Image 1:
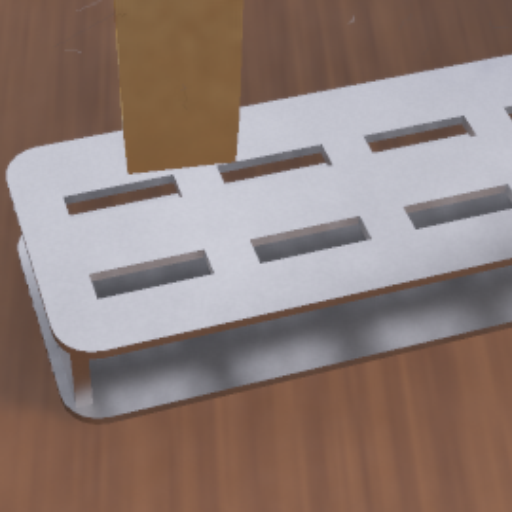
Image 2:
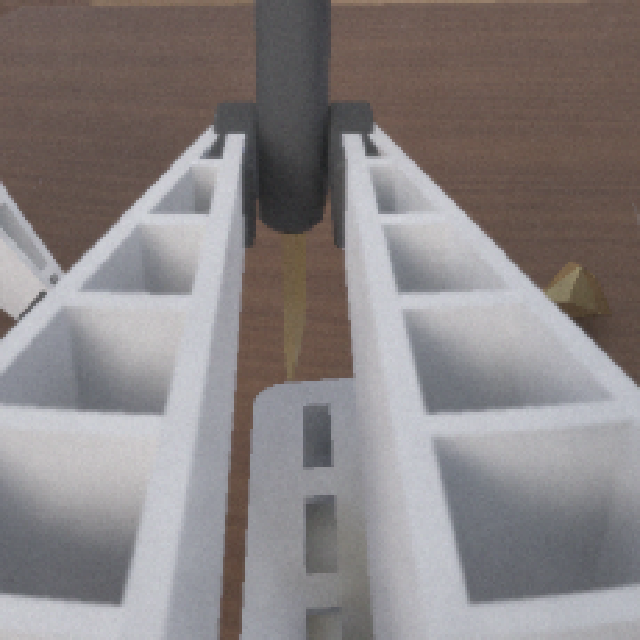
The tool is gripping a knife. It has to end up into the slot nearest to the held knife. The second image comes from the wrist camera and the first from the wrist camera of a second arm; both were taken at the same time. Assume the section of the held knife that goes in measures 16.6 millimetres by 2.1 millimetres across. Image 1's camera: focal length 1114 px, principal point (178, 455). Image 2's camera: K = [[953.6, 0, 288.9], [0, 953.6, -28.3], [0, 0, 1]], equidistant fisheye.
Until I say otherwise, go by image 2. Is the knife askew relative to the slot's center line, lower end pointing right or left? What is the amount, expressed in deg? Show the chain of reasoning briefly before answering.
Lower end at (295, 354)
50 mm back along its center line: (294, 110)
If it were straight, that would be at (270, 111)
The difference has a component of 24.4 px right
At about 6.01 px/mm, that's 24.4 / 6.01 = 4.1 mm
Its top leans asin(4.1 / 50) = 5° that way, so its lower end points left
Answer: 5° left
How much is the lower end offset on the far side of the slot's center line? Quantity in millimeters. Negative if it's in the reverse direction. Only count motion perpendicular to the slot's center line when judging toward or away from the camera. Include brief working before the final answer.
Image 2: lower end at (295, 354), slot at (317, 435)
Image 1: lower end at (181, 165), slot at (151, 273)
Let g be the gap along the axis, d the offset away from image 2's camera, and s the offset to the right in image 2
s ≈ -2.6 mm
In image 2 it looks 15.9 mm out along the axis: 0.75 g + 0.66 d + 0.01 s = 15.9
In image 1 it looks 4.7 mm across the axis (right is positive): -0.95 d - 0.31 s = 4.7
Solving: g = 24.8 mm, d = -4.1 mm
Answer: -4.1
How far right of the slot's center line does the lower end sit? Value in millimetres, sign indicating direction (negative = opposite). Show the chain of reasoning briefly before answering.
Lower end at (295, 354), slot at (317, 435)
Gap along the axis ≈ 24.8 mm
Pushed straight in, it lands at (306, 449)
Its miss has a component of 12.9 px left
Scale that way ≈ 4.95 px/mm
Offset = 12.9 / 4.95 = 2.6 mm
Answer: -2.6
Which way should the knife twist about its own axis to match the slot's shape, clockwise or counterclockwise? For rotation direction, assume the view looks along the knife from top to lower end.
counterclockwise
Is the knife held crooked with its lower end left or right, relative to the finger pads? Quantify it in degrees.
0°
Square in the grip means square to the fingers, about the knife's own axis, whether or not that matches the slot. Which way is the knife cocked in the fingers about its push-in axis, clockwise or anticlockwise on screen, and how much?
clockwise, 7°
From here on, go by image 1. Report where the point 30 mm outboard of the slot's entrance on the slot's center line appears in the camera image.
(149, 132)
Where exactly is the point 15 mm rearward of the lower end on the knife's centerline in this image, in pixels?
(180, 77)
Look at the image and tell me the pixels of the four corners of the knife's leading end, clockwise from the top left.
(126, 169), (234, 157), (235, 162), (127, 174)
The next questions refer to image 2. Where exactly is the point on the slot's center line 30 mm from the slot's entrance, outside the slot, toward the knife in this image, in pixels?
(305, 318)
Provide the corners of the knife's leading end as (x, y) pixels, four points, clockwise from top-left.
(298, 330), (303, 330), (292, 379), (287, 379)
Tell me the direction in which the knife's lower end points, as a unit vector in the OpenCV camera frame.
[0.01, 0.97, 0.23]
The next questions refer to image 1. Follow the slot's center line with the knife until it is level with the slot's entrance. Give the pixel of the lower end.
(179, 279)
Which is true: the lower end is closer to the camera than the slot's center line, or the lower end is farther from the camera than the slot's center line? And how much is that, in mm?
1.1 mm closer
